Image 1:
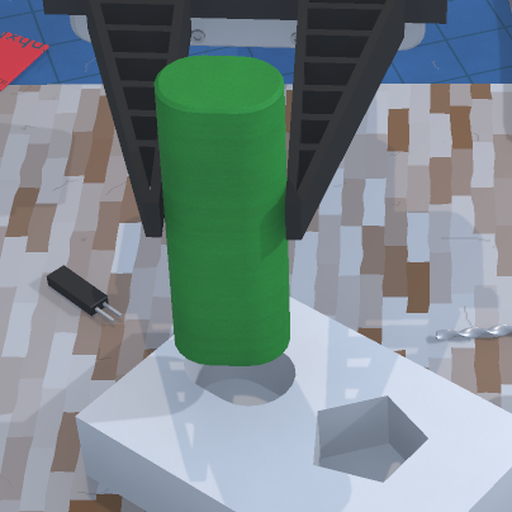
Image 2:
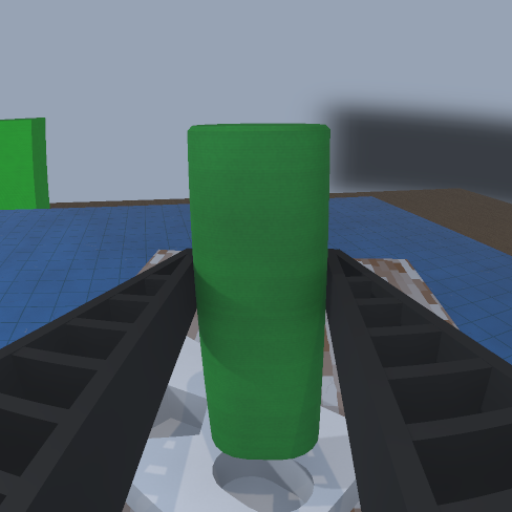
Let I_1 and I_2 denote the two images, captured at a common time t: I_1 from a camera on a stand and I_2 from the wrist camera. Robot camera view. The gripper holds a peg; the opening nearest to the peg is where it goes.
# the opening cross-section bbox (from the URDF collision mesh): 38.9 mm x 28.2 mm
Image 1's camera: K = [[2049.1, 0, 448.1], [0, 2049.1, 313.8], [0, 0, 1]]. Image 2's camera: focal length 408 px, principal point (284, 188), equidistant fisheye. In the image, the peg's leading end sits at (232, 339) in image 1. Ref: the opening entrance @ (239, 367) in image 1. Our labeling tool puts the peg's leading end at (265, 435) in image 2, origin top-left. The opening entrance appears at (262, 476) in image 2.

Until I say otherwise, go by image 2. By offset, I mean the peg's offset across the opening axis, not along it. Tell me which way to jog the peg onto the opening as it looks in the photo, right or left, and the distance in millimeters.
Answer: Left, 0.8 millimeters
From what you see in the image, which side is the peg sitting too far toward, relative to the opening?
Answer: The right
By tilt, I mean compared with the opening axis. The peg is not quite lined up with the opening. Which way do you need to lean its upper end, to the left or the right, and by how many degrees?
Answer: To the right, 2°
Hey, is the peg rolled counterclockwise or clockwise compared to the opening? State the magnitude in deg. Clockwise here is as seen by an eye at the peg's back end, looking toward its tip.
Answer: 37 deg counterclockwise
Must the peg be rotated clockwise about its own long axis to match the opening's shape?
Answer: yes
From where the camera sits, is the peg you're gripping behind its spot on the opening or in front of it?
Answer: Behind
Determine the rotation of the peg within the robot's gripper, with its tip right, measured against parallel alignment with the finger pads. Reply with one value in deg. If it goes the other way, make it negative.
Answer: 0
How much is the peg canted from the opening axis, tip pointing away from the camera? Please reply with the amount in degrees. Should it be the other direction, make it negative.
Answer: -1
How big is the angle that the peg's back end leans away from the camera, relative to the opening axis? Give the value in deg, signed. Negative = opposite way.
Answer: 1
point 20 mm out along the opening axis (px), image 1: (235, 323)
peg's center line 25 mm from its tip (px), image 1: (229, 281)
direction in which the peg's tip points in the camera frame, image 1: [-0.04, 0.72, 0.70]
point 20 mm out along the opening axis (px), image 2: (262, 441)
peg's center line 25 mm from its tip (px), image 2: (263, 380)
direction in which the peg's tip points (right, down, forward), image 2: [0.00, 0.98, 0.18]
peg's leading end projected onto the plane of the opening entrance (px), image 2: (264, 466)
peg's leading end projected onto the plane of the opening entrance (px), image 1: (236, 379)
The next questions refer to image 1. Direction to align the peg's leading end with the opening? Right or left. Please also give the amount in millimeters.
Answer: 1.3 mm right
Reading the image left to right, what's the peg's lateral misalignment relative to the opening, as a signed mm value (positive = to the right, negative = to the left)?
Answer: -1.3 mm
